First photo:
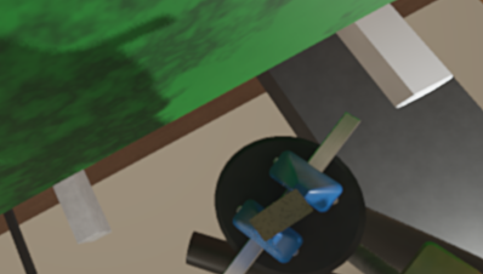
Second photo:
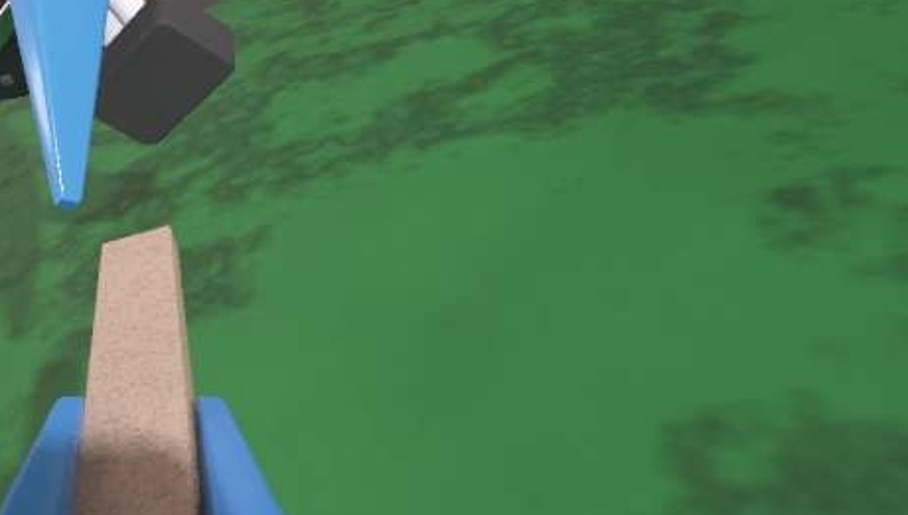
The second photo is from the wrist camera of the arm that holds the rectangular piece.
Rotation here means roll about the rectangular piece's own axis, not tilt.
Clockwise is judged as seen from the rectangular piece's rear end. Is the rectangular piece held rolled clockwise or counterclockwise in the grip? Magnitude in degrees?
17 deg counterclockwise
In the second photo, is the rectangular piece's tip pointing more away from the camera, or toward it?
away
